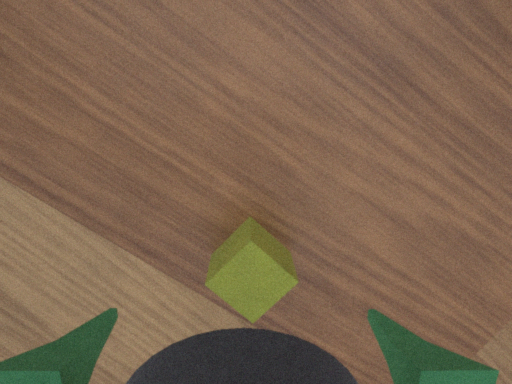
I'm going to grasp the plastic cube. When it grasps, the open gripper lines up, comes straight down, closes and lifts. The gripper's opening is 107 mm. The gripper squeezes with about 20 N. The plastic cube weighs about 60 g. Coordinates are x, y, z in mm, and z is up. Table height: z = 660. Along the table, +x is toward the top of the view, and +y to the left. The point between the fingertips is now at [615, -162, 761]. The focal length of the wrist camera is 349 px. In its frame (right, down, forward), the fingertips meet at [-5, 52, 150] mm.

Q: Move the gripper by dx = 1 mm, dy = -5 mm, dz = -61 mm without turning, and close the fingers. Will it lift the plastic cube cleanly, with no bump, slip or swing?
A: No.

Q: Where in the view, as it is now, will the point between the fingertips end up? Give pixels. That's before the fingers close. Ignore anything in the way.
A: [253, 247]

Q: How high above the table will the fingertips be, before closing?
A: 40 mm

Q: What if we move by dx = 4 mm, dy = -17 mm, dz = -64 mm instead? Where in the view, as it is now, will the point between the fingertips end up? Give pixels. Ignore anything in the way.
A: [273, 241]

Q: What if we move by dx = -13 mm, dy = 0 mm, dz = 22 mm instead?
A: [243, 378]
